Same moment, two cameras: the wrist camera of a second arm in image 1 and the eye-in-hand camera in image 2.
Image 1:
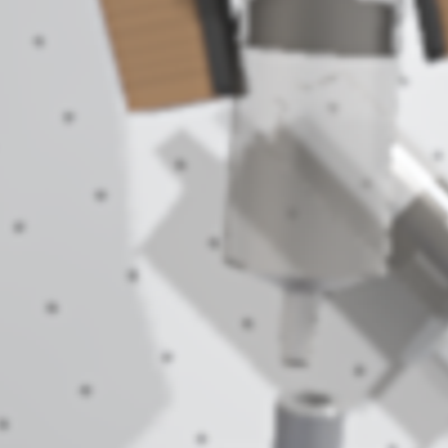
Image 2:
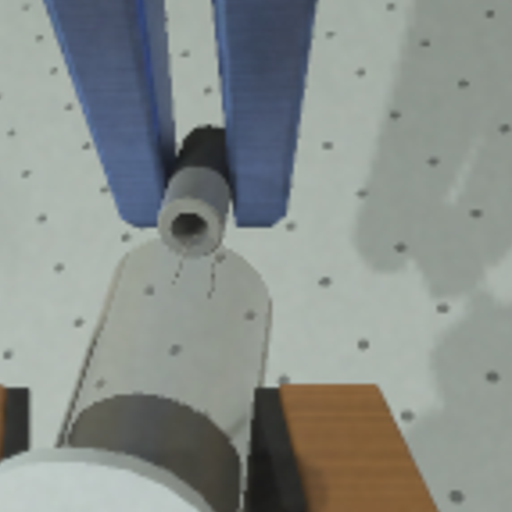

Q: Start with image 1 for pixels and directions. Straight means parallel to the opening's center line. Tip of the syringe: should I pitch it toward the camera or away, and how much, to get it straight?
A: Away, 5°
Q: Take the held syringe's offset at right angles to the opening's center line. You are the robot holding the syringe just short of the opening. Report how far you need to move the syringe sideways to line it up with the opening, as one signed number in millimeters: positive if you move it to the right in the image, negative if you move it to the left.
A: +2.1 mm
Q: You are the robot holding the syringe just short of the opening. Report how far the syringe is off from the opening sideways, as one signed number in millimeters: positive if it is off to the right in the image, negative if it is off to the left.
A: -2.1 mm
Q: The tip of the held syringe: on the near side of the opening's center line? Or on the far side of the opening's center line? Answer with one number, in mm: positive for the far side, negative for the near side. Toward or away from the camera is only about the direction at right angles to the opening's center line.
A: -0.3
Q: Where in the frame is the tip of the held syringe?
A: [295, 363]
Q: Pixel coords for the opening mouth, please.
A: [311, 399]
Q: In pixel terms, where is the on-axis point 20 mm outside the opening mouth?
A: [322, 233]
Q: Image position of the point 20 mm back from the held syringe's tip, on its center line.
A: [308, 192]
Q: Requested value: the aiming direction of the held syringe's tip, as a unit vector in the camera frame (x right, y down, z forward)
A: [-0.07, 0.99, 0.14]
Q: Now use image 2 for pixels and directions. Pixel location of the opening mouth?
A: [189, 229]
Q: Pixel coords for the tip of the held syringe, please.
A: [202, 246]
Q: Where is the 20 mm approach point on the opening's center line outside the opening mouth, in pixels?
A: [166, 316]
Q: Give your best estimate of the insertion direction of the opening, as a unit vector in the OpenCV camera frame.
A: [0.25, -0.34, 0.91]
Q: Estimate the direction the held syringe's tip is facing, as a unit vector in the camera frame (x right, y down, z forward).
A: [0.25, -0.42, 0.87]
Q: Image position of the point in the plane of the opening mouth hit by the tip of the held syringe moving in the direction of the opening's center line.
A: [206, 228]
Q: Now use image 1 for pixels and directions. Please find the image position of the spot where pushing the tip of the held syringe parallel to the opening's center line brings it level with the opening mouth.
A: [293, 399]
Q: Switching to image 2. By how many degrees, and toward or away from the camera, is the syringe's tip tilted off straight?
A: 5 degrees, toward the camera.
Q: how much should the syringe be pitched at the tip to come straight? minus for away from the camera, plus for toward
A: -5°
